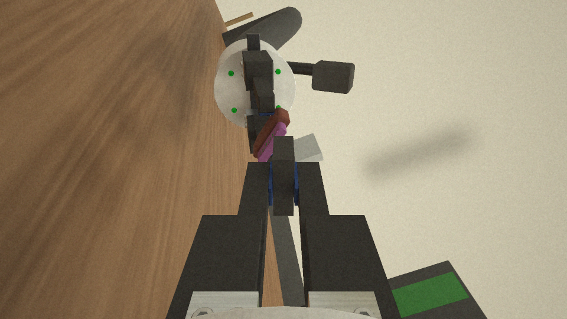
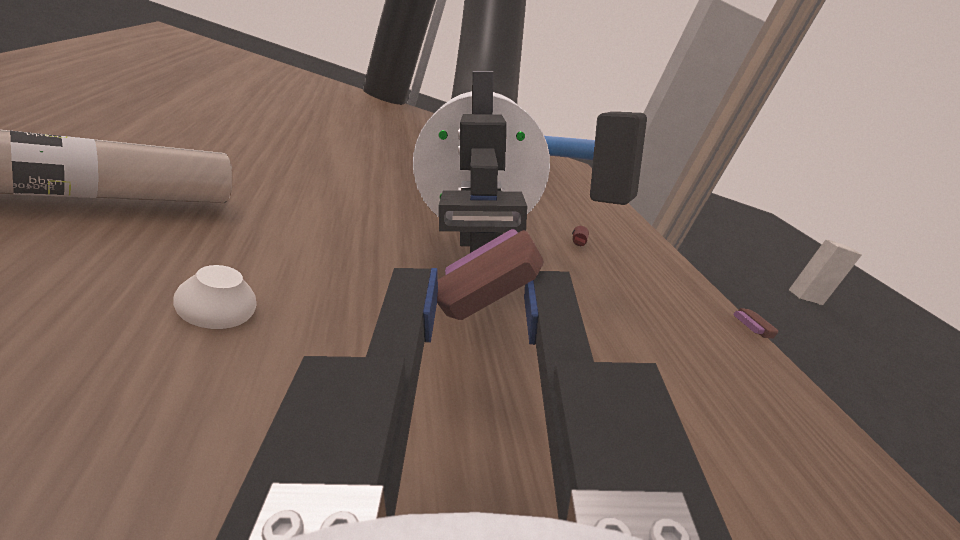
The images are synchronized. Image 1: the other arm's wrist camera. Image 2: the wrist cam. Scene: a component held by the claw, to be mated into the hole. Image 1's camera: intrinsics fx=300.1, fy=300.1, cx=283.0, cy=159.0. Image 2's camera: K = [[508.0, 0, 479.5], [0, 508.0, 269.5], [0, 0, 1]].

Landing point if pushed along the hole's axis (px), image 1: (270, 163)
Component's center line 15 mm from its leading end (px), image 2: (488, 274)
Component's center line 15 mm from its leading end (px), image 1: (270, 133)

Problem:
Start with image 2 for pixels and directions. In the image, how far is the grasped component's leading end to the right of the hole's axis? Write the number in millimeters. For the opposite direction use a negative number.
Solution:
-1

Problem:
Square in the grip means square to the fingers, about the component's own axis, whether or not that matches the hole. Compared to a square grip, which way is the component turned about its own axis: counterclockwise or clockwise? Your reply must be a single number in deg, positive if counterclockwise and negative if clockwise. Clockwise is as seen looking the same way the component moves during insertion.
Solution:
31

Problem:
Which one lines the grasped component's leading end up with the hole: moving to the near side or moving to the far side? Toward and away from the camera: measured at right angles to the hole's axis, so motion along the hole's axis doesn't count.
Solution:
Near side

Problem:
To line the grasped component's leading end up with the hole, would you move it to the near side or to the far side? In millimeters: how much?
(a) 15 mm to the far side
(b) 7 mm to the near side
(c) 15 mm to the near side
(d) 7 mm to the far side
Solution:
b
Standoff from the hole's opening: 19 mm

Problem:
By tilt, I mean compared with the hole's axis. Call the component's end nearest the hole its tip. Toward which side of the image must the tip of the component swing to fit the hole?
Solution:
Right
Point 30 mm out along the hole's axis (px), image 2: (483, 245)
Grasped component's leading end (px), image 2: (482, 254)
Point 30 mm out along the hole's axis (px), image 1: (283, 138)
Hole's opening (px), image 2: (482, 218)

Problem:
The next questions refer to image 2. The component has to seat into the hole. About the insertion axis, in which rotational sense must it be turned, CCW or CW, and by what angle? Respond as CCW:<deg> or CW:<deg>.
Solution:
CW:31
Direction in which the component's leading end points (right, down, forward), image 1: [0.08, 0.58, -0.81]
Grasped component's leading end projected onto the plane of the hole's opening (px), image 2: (481, 237)
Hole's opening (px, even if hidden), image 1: (283, 163)

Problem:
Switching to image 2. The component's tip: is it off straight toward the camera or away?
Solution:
Toward, by 5°.
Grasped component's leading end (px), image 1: (271, 146)

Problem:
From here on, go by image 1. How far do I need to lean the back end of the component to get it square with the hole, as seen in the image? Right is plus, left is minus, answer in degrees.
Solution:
5°

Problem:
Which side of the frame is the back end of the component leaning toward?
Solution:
Left
